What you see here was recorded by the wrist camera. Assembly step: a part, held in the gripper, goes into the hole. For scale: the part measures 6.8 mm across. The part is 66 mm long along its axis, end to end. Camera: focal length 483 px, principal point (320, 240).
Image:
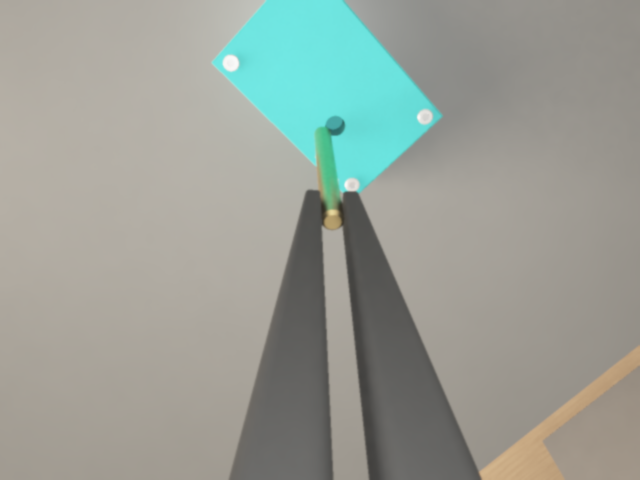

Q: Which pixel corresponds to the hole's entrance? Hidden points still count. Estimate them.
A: (335, 126)
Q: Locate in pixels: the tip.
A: (322, 133)
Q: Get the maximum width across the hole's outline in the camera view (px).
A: 21 px
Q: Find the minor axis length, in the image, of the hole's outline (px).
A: 20 px
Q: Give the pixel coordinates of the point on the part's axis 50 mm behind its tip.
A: (329, 194)
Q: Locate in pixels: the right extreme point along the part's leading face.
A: (328, 133)
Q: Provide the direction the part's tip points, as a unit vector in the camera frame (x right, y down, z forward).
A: [-0.04, -0.56, 0.83]
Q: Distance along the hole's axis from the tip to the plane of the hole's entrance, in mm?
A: Unclear from nearly end-on: about 0 to 19 mm. A side view would settle it.
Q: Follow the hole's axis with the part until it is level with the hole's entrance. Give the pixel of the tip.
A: (321, 131)
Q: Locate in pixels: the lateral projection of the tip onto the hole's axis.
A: (336, 128)
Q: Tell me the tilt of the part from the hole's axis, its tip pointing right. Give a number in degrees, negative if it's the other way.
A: 0
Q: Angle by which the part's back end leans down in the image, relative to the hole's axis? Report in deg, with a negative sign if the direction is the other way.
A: 11
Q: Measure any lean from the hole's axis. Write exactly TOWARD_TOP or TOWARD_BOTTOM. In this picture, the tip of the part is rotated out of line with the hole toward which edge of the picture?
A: TOWARD_TOP
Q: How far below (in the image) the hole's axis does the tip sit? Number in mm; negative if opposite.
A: 2.0
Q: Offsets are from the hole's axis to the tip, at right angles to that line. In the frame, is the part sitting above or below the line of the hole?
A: Below
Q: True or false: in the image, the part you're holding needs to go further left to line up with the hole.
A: False
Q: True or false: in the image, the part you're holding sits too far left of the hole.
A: True
